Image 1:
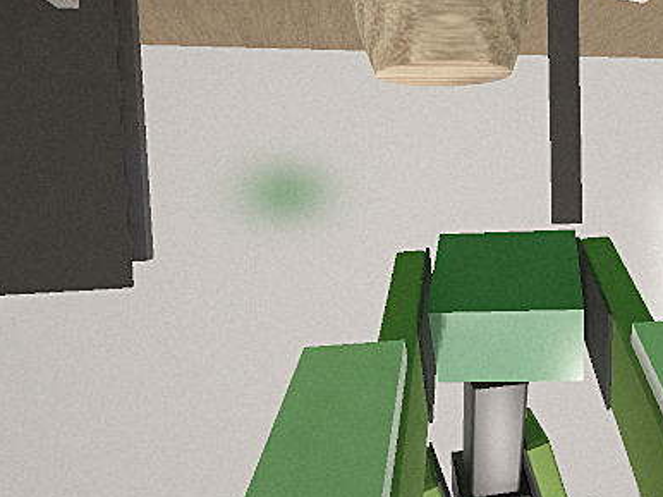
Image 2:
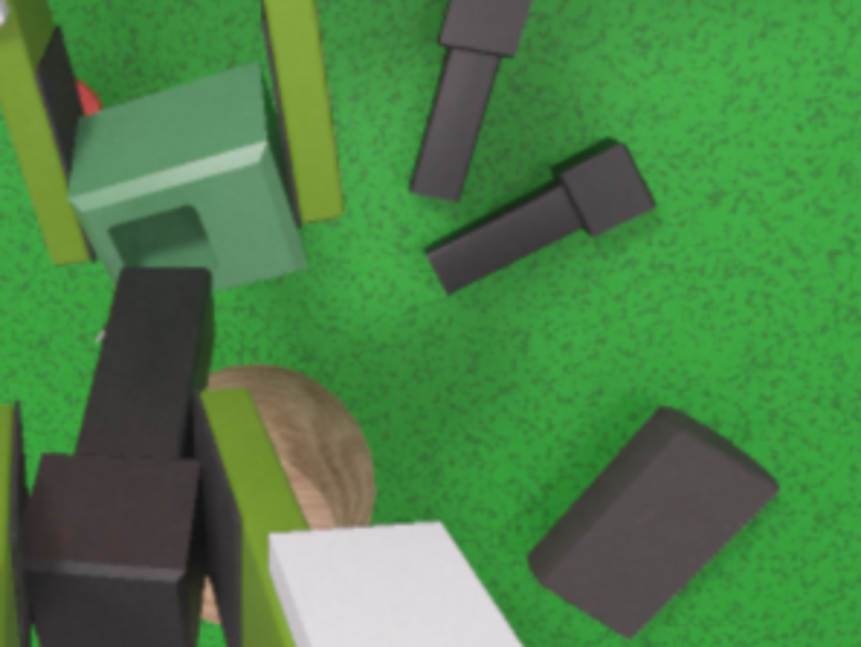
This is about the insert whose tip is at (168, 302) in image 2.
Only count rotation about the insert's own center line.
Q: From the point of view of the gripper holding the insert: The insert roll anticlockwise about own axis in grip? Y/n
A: yes

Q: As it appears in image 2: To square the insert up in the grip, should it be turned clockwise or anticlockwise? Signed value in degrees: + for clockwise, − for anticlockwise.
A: 5

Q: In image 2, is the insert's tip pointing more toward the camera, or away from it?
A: away
